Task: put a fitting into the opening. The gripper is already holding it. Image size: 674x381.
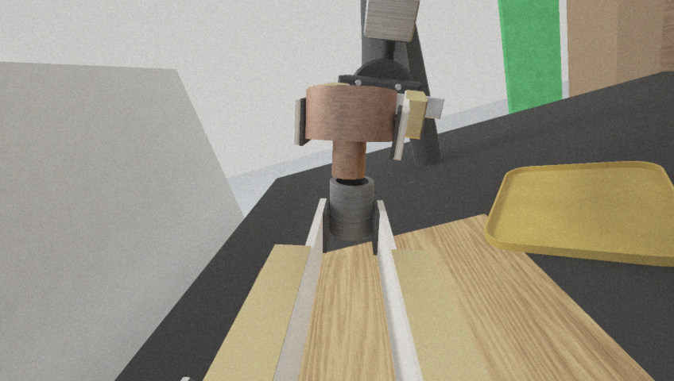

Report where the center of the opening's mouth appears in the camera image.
(352, 180)
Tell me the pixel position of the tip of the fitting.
(348, 176)
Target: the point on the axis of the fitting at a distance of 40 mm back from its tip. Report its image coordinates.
(351, 92)
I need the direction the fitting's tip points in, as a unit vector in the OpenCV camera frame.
[-0.03, 0.98, 0.20]
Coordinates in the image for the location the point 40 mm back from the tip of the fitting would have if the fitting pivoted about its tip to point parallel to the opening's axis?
(350, 91)
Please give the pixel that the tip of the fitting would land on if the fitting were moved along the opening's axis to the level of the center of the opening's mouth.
(347, 186)
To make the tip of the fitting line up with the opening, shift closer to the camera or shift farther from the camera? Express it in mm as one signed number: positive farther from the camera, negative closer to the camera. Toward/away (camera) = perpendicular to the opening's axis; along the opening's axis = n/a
9.3
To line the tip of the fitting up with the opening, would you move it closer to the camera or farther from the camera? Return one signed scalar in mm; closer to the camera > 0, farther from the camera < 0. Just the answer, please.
-9.3
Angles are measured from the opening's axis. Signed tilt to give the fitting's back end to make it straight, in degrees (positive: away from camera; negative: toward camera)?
-9°
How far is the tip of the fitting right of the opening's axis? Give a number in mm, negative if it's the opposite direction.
-2.1
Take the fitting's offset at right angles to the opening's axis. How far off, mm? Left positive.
2.1 mm
